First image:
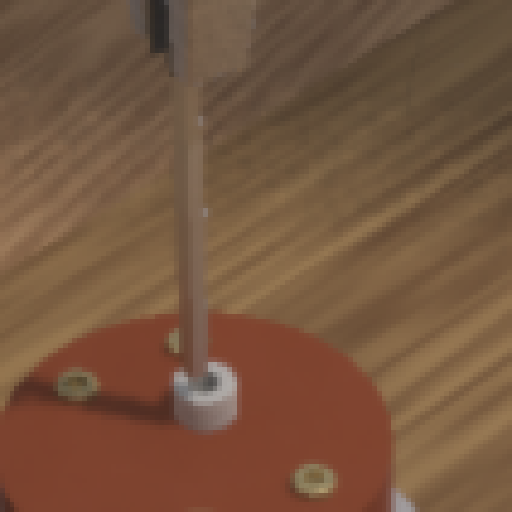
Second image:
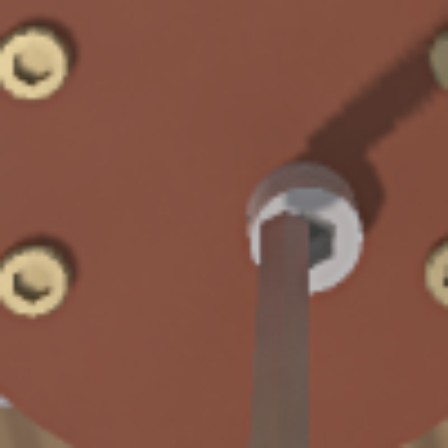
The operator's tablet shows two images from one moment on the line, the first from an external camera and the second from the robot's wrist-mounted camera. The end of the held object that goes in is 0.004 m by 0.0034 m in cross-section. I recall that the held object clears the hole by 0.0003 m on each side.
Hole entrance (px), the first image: [204, 382]
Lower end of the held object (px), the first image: [194, 369]
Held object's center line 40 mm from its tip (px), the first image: [186, 121]
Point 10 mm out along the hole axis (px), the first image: [201, 321]
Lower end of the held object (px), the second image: [285, 235]
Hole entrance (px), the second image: [306, 240]
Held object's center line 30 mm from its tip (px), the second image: [280, 425]
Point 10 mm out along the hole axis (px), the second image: [315, 298]
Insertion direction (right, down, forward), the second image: [-0.09, -0.17, 0.98]
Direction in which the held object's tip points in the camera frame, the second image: [-0.02, -0.14, 0.99]
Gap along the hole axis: 4.5 mm
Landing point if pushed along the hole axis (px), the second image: [281, 210]
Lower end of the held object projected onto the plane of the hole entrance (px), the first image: [195, 396]
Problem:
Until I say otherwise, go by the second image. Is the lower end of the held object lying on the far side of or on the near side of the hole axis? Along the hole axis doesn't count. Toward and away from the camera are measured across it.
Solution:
Near side
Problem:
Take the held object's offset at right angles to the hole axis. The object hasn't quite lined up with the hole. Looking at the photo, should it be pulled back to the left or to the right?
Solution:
It should be pulled back to the right.
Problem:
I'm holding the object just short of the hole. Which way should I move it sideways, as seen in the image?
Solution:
Right.
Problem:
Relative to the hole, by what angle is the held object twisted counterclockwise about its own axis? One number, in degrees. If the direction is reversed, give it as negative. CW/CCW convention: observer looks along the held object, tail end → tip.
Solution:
0
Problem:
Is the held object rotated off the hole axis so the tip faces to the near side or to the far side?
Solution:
Far side
